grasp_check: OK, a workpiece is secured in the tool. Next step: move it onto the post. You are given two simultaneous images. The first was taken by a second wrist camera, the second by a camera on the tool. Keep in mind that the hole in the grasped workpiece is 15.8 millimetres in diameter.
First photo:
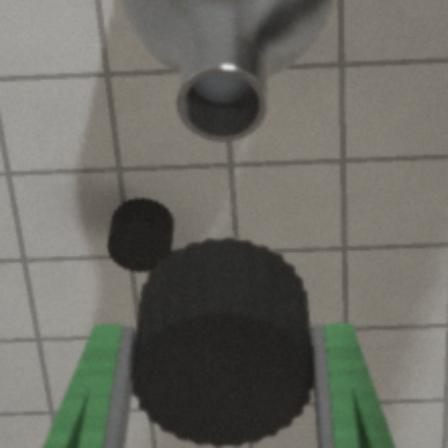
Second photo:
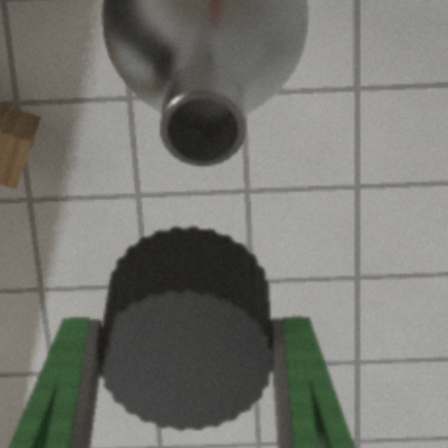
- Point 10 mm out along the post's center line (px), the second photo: x=202, y=161
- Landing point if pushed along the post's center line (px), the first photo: x=230, y=109
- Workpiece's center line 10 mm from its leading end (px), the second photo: x=185, y=348
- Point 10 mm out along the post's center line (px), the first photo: x=220, y=141
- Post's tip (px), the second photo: x=202, y=130
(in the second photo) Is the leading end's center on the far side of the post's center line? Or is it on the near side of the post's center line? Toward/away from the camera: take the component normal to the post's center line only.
Near side
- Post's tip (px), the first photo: x=222, y=105
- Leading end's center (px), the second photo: x=189, y=293
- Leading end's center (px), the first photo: x=223, y=304
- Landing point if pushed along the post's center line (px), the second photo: x=195, y=125
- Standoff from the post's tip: 43.5 mm
